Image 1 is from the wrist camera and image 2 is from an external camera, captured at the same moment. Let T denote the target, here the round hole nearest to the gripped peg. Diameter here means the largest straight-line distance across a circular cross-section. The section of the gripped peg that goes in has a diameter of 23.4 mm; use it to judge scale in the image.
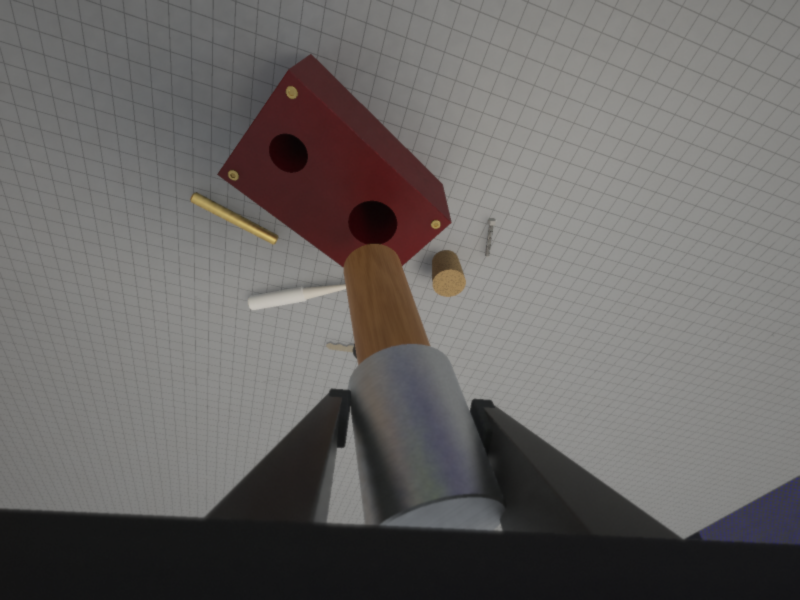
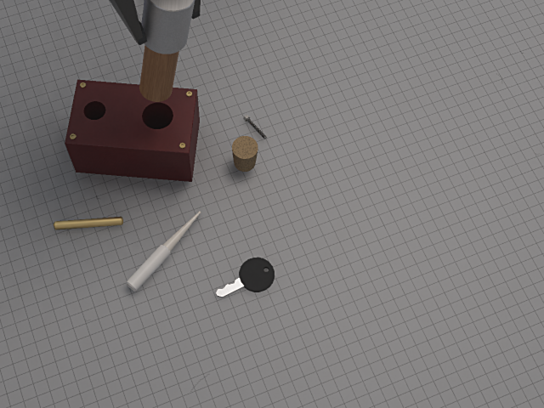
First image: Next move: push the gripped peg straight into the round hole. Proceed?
Not yet. Swing the gripped peg's tail end 11° left, pivoting on its tip. Move the gripped peg 1.8 mm left and 0.6 mm towards the camera. Then push it straight in.
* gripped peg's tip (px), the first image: (372, 268)
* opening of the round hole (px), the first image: (372, 223)
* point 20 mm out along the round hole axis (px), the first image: (370, 244)
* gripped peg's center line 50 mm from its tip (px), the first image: (395, 360)
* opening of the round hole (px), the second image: (157, 115)
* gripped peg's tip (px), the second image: (155, 88)
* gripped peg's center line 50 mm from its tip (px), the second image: (162, 43)
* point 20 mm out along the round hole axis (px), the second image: (155, 102)
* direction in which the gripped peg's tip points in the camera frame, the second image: [-0.21, 0.49, 0.85]
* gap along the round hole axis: 37.8 mm
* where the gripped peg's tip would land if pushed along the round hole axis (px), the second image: (160, 115)
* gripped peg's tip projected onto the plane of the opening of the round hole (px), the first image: (376, 225)
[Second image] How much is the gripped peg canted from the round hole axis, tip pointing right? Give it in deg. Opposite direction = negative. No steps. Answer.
-11
